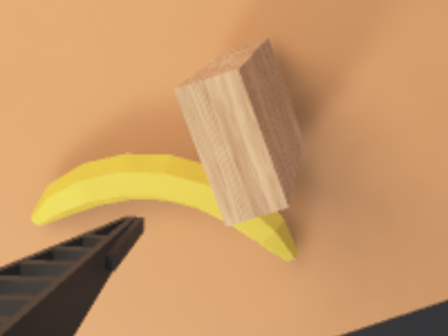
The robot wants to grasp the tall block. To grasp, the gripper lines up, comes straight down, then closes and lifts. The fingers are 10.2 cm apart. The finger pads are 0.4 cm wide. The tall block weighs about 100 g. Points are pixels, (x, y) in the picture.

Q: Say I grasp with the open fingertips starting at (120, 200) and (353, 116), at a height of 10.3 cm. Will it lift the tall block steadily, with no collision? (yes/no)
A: no
